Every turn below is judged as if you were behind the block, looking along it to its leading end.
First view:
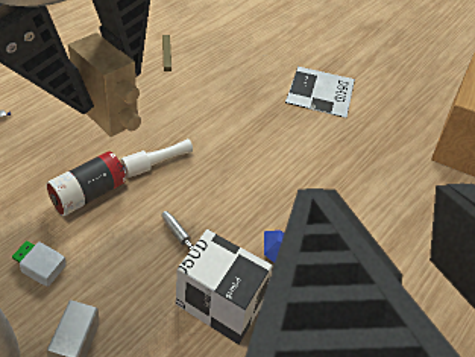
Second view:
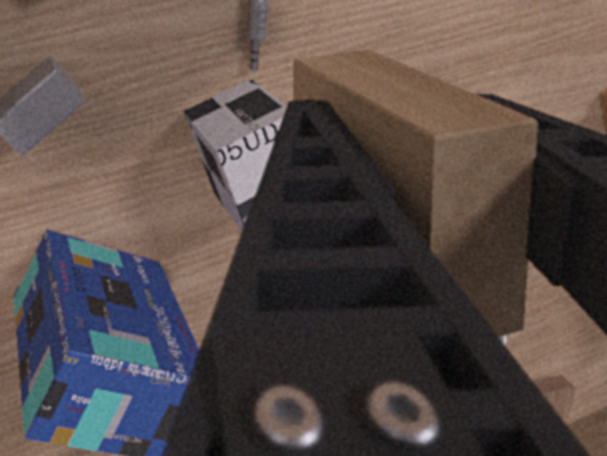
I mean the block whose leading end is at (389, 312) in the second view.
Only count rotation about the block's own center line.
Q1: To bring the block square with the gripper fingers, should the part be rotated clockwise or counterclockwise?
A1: Clockwise
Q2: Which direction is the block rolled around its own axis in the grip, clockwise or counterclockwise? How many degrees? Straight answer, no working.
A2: Counterclockwise, 14°
